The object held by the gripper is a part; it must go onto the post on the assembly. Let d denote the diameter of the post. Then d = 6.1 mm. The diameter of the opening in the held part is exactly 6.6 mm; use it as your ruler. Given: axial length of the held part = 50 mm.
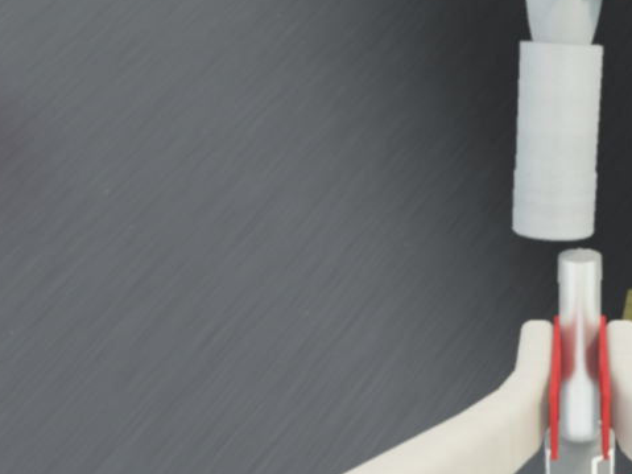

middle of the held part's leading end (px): (552, 232)
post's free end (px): (579, 256)
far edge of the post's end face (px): (579, 249)
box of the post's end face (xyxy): [559, 249, 600, 263]
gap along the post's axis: 3.5 mm
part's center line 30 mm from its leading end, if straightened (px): (550, 13)
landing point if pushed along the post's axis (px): (553, 255)
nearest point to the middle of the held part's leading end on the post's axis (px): (579, 232)
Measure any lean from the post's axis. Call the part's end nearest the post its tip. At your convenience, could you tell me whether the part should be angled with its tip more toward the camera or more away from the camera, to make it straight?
Away
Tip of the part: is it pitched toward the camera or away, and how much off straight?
Toward, 6°
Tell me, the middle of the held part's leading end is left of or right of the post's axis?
left
